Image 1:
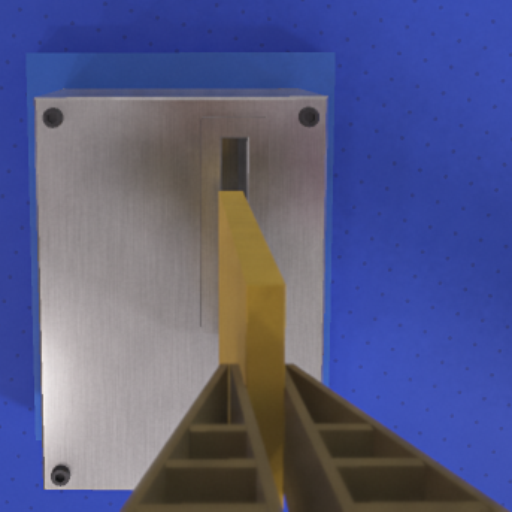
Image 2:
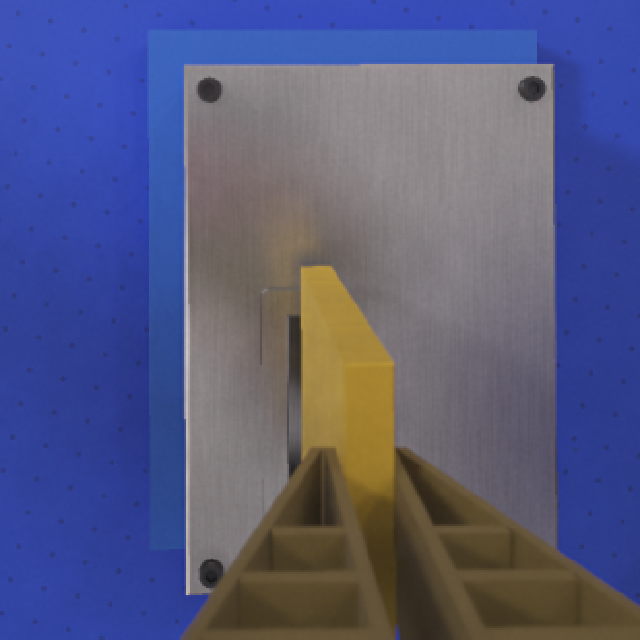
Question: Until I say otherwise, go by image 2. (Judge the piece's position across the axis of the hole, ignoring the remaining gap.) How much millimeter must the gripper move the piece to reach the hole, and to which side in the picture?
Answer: 4.7 mm to the left
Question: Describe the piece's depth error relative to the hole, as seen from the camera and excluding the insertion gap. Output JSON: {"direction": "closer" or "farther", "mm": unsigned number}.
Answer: {"direction": "closer", "mm": 11.9}
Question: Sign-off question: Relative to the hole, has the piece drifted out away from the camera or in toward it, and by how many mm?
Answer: In toward the camera, 11.9 mm
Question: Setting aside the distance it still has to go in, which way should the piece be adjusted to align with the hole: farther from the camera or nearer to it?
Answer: Farther
